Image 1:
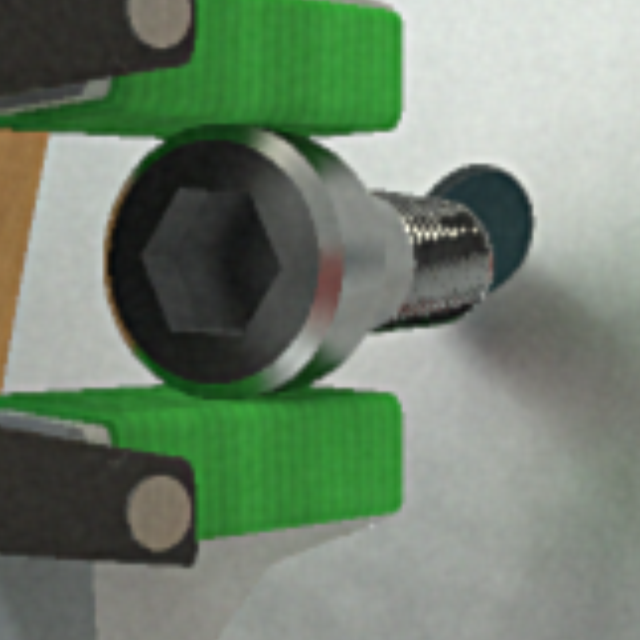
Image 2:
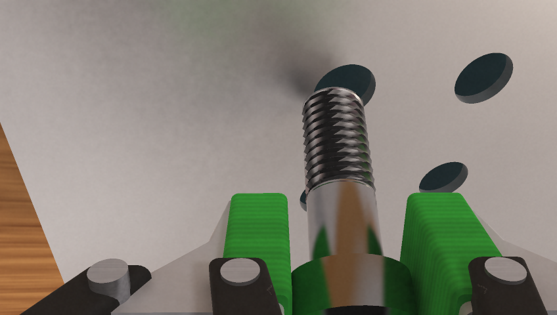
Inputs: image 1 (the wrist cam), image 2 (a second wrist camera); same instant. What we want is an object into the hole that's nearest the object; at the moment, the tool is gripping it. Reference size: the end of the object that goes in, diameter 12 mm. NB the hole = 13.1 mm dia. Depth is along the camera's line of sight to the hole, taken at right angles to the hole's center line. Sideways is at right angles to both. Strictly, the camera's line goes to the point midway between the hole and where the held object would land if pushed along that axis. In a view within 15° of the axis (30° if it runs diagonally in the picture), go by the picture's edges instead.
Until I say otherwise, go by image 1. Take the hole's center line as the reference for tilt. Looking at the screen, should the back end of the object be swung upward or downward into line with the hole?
upward
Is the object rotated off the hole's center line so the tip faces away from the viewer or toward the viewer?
Away
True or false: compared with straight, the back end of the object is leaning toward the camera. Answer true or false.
true
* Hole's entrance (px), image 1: (472, 230)
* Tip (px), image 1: (435, 261)
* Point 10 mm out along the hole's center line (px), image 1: (422, 204)
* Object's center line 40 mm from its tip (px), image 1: (238, 261)
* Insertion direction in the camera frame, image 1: [0.32, 0.21, 0.92]
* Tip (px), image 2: (332, 106)
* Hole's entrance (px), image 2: (344, 91)
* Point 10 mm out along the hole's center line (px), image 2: (361, 123)
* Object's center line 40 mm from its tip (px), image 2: (351, 309)
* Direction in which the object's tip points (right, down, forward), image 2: [-0.01, -0.80, 0.60]
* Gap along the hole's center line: 0.005 m
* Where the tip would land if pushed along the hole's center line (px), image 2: (324, 91)
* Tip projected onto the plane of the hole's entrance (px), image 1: (460, 273)
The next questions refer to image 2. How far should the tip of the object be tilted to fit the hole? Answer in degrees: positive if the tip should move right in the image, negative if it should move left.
-15°
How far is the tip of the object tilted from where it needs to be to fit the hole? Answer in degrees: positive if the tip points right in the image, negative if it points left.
+15°
